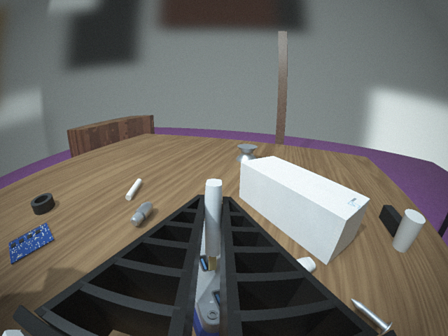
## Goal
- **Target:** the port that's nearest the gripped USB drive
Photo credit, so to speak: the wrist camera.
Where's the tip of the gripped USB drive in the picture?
[212, 264]

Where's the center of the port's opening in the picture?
[205, 262]

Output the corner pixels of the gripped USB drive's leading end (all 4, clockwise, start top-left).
[209, 258], [216, 258], [216, 270], [208, 270]

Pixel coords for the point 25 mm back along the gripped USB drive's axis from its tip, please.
[213, 229]

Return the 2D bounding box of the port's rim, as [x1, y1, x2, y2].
[198, 255, 212, 270]

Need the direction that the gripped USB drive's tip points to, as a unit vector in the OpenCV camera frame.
[-0.03, 0.99, 0.15]

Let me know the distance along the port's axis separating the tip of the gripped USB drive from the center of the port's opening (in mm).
4.5

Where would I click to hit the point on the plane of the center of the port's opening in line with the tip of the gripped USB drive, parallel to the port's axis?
[212, 268]

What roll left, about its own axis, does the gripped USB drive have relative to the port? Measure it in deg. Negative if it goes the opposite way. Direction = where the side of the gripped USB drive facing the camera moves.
20

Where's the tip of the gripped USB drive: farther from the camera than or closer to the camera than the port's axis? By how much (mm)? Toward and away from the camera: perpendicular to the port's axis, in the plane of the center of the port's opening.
4.8 mm closer

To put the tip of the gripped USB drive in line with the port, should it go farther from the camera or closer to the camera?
Farther

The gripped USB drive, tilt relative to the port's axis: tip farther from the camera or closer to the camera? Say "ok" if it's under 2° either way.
Closer

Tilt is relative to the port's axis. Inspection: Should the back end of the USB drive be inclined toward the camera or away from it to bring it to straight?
The back end should be inclined 11° toward the camera.

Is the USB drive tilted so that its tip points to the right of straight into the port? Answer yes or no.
yes

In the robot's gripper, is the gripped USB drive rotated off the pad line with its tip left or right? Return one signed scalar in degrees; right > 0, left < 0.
3
